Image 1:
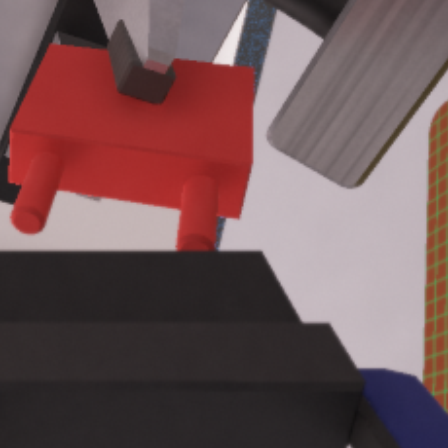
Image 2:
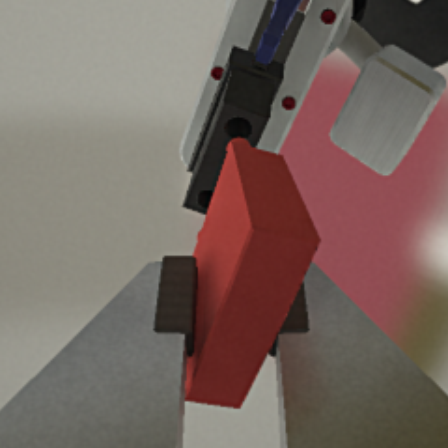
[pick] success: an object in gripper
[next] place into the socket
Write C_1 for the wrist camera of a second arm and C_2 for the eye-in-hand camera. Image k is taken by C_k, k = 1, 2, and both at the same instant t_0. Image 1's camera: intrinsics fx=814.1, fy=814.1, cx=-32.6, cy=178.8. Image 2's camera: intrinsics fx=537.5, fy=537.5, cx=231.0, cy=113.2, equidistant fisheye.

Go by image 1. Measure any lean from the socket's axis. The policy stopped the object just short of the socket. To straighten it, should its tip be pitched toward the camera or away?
Its tip should be pitched toward the camera.
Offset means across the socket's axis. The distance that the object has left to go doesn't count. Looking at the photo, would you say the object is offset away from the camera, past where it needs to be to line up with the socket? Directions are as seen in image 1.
No
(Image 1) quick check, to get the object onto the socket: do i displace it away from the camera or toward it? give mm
away from the camera, 1.2 mm
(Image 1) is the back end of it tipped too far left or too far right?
right
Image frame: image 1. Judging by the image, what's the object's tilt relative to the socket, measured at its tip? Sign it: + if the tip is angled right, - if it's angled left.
-17°
